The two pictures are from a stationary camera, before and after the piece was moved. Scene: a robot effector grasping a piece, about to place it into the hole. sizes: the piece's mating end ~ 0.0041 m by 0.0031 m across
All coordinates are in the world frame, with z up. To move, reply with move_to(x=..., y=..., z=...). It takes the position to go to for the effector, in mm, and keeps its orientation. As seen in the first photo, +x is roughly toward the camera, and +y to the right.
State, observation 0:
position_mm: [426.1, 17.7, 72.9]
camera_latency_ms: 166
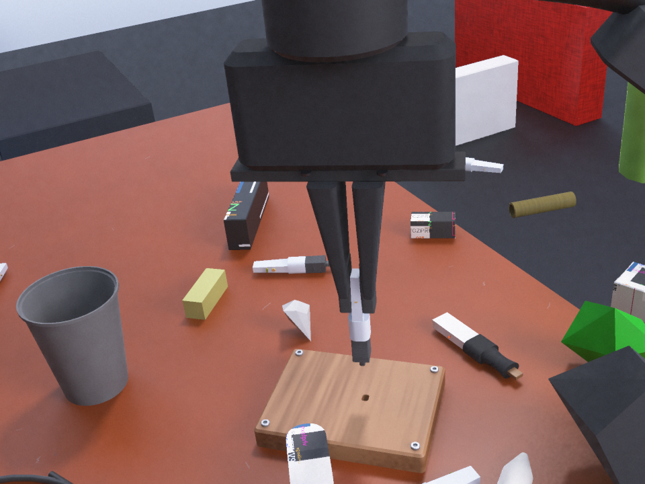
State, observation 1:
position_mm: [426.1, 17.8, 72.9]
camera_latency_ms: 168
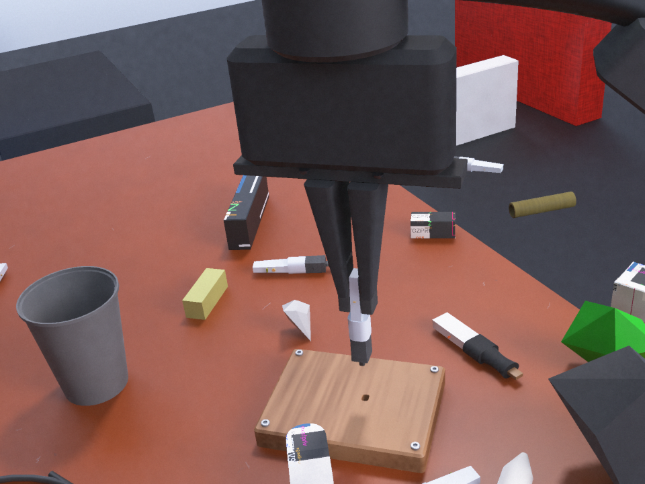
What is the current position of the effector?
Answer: [426.1, 17.8, 72.9]

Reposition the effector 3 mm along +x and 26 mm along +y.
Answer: move_to(x=429.1, y=43.8, z=72.9)
